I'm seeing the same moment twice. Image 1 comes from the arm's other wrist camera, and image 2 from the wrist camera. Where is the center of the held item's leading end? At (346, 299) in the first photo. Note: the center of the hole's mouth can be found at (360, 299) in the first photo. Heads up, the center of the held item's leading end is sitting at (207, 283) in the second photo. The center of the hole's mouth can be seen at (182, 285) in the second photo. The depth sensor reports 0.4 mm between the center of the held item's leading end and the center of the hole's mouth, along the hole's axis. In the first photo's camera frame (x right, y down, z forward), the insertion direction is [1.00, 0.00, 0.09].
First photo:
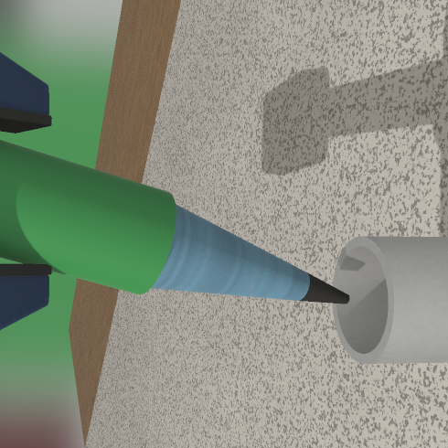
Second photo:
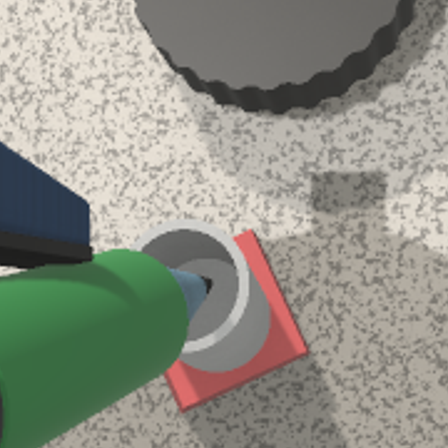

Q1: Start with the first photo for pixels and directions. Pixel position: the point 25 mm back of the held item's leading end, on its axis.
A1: (221, 263)
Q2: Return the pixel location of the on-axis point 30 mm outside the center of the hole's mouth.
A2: (188, 300)
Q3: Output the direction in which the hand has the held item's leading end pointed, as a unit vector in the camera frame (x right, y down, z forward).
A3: [0.93, 0.26, 0.24]
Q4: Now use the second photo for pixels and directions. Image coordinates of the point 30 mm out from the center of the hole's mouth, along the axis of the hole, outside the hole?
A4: (147, 251)
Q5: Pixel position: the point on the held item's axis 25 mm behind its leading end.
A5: (156, 304)
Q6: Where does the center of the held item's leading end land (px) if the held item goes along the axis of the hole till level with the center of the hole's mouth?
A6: (208, 283)
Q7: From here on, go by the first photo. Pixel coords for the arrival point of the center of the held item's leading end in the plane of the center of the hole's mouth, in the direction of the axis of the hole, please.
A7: (348, 299)
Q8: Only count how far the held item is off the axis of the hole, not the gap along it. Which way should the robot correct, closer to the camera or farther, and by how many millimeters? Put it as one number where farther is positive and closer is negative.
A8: -4.2 mm
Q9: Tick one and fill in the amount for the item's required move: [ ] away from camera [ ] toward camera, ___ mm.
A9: Toward camera, 4.2 mm
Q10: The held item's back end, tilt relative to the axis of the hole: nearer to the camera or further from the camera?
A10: Nearer
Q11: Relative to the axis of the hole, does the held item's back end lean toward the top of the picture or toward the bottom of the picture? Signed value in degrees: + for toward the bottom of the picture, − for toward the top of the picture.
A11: -14
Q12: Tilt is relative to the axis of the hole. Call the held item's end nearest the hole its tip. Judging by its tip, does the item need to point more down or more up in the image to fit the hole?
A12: up
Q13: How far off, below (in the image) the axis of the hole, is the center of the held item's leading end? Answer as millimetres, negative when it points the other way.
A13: -0.1
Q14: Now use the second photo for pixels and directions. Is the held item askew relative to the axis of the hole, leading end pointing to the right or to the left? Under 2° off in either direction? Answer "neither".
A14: Right
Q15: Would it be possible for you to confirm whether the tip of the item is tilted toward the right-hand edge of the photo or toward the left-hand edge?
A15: It is tilted toward the right-hand edge.
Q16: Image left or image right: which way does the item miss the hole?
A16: Image right
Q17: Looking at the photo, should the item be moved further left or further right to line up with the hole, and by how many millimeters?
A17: Further left, 4.2 mm
